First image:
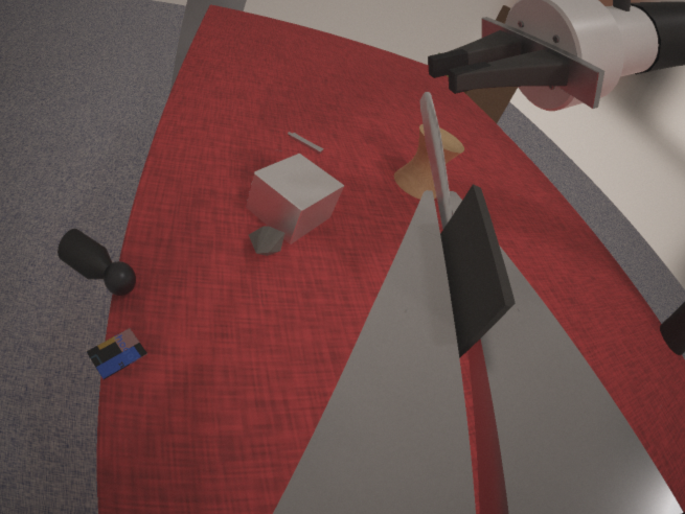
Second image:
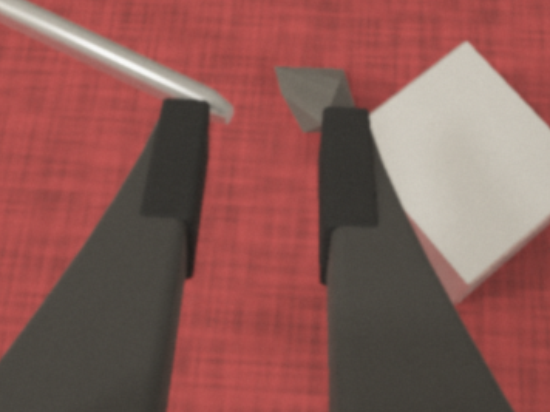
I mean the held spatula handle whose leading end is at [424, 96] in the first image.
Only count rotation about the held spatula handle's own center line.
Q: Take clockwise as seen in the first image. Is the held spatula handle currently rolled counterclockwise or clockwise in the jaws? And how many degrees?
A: 23° clockwise
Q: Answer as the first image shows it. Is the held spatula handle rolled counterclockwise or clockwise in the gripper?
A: clockwise
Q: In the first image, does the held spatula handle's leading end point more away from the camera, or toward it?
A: away
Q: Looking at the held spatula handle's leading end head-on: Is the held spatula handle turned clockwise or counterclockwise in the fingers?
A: counterclockwise
